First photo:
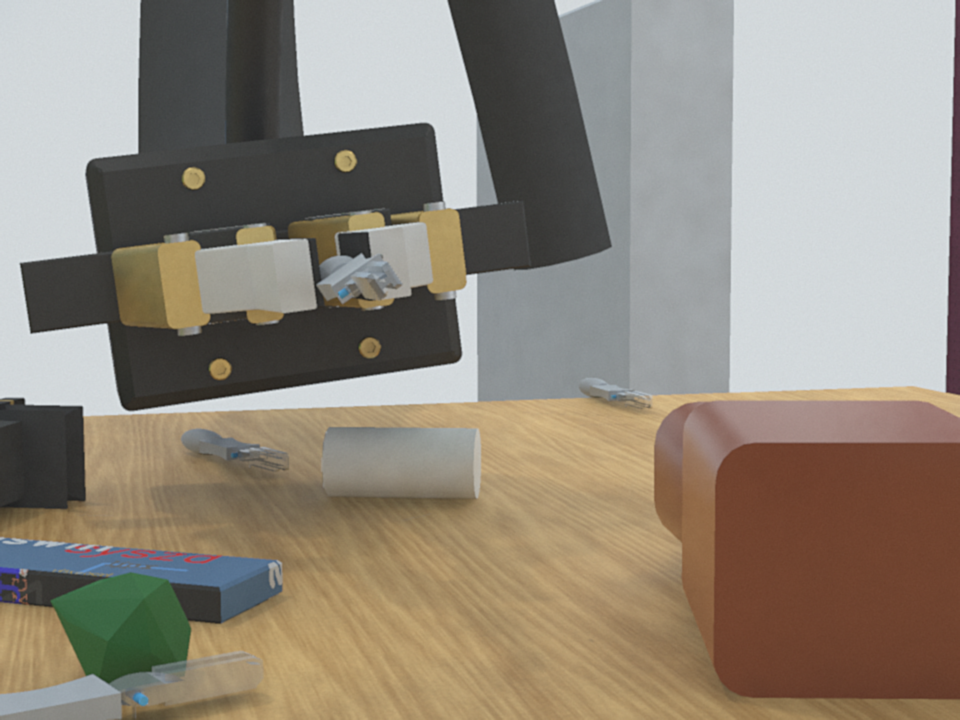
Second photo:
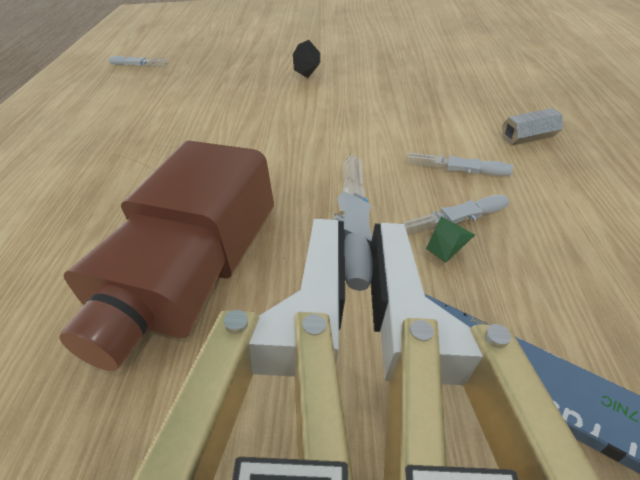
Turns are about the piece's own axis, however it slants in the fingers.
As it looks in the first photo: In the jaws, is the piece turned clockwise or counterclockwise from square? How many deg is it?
27 degrees counterclockwise
